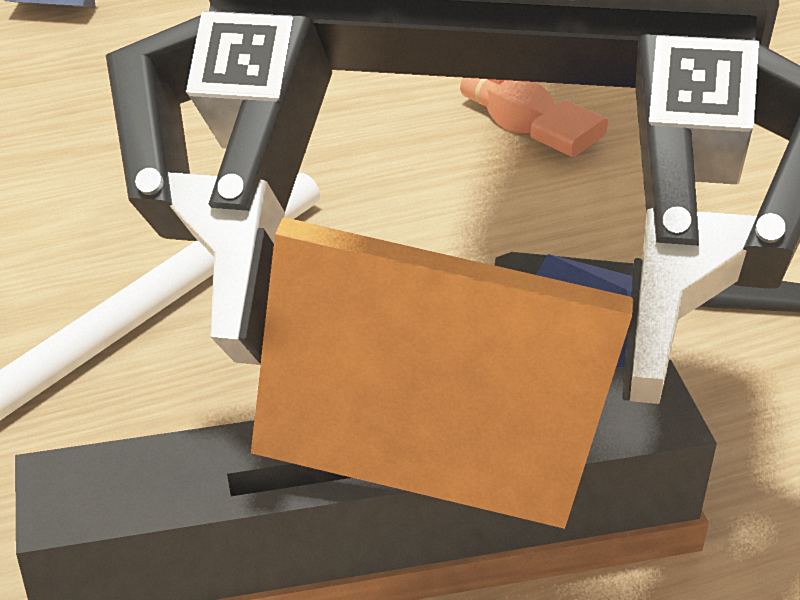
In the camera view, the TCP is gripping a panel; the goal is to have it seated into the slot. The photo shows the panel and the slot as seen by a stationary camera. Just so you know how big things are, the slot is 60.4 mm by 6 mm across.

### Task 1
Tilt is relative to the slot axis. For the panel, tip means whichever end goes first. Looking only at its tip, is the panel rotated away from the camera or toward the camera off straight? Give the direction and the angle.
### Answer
Toward the camera, 2.4°

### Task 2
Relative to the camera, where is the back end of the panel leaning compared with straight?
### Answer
Away from the camera

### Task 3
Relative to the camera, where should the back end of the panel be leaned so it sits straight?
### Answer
Toward the camera

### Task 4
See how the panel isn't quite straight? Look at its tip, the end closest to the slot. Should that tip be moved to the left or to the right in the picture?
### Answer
Right

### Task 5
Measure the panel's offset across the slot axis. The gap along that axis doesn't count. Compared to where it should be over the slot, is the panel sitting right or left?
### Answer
right

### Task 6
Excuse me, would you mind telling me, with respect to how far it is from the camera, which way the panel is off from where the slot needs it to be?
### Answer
Too near the camera

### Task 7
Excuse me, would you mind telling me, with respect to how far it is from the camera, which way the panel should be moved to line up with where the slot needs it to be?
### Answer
Farther from the camera

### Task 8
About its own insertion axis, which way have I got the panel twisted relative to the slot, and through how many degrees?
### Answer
Clockwise, through 23.3 degrees.

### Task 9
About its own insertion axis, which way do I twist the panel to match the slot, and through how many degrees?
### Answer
Counterclockwise, through 23.3 degrees.
